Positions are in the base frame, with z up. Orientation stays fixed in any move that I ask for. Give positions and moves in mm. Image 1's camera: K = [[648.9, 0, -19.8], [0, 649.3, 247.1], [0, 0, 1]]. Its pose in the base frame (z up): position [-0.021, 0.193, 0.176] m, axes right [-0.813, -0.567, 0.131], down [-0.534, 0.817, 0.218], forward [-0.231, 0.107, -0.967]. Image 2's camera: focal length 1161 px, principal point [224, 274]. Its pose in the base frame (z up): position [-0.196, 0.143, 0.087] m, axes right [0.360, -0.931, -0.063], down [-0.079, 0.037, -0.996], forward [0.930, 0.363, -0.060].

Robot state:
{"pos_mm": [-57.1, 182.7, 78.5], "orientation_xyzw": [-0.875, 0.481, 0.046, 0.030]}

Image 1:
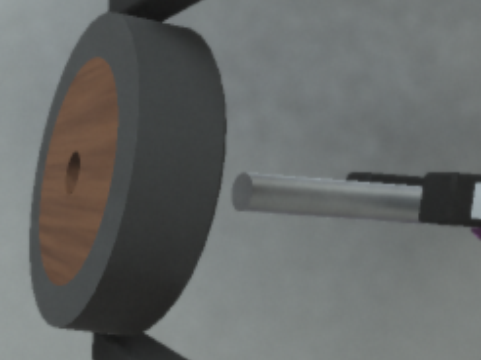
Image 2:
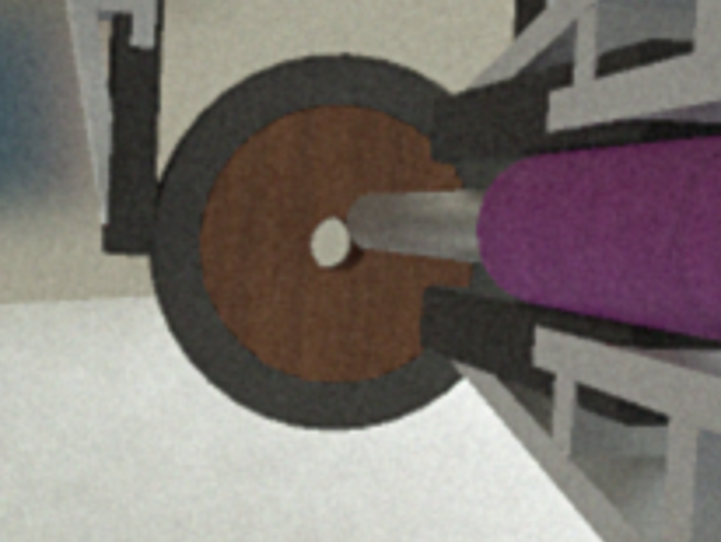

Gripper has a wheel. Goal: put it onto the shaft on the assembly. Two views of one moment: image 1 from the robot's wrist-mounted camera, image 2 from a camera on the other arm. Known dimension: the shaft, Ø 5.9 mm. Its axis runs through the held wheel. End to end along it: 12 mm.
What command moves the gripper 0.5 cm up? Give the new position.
[-57.1, 182.7, 83.5]
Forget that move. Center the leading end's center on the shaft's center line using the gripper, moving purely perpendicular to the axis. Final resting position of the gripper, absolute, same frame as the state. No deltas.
[-57.0, 182.4, 81.5]
